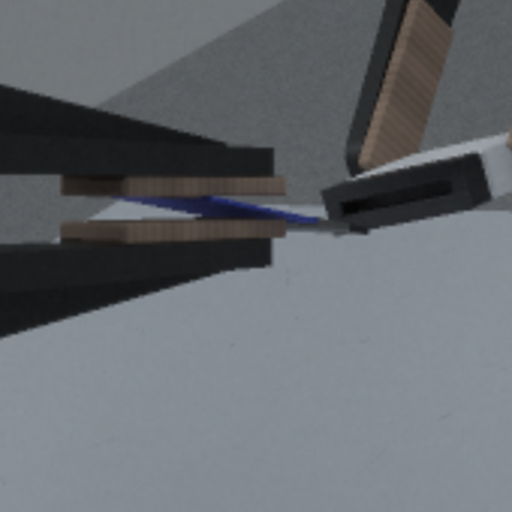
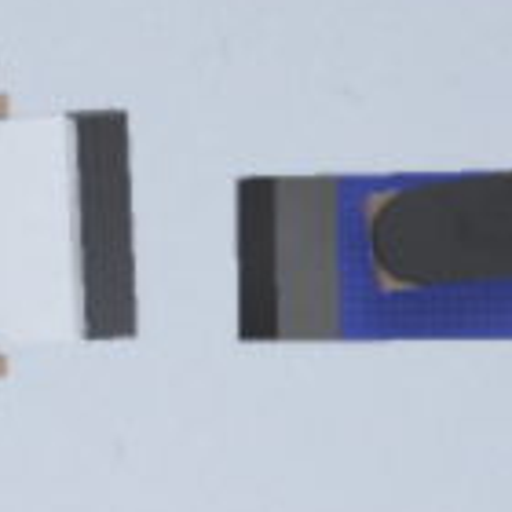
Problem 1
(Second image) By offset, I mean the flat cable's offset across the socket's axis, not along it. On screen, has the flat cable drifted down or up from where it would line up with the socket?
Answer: Down
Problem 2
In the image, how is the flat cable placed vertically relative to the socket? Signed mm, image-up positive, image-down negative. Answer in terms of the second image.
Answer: -5 mm
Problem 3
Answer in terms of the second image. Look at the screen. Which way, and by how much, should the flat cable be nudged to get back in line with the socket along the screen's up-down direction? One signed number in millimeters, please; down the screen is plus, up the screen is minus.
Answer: -5 mm
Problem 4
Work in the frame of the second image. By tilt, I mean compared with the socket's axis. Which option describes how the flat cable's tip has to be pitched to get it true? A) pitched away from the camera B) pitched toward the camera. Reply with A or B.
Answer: B
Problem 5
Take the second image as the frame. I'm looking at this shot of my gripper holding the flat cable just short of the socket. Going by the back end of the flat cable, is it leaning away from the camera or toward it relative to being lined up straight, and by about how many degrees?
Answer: Toward the camera, 22°
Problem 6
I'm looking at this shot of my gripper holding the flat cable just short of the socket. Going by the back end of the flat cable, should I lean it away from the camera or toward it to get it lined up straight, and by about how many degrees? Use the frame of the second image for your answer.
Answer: Away from the camera, 22°
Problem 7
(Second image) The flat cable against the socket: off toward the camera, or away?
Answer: away
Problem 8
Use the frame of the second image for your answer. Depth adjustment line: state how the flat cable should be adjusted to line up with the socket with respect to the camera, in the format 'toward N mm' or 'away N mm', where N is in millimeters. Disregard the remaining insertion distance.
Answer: toward 1 mm
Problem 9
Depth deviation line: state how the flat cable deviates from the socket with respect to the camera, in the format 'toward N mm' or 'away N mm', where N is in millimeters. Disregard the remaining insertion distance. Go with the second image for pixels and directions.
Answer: away 1 mm
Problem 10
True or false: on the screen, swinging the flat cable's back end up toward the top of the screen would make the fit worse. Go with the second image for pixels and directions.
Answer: False
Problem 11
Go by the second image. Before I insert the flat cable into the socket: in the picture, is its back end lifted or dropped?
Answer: Dropped
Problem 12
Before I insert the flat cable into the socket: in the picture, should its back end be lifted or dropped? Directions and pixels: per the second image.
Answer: Lifted
